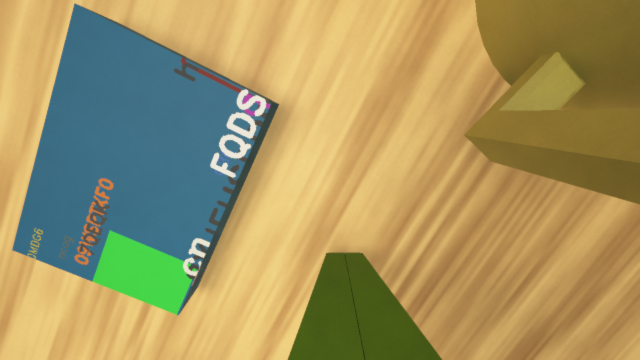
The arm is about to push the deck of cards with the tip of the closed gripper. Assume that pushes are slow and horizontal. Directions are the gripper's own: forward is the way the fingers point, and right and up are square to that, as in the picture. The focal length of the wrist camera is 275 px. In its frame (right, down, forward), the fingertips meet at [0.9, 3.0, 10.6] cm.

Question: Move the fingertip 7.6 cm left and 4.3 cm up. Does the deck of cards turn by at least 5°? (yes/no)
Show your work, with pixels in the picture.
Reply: The push goes from [343, 257] to [128, 145].
In the picture, it goes mostly left.
The center of mass is at [149, 175]. Projected to the push's height, it's at [155, 172].
The push's line passes above the center of mass.
Pushing left, above the center of mass, turns it counterclockwise.
Answer: yes

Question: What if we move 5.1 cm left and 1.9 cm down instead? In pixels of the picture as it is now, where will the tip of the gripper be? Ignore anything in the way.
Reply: [215, 301]

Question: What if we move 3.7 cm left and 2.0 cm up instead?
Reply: [245, 209]
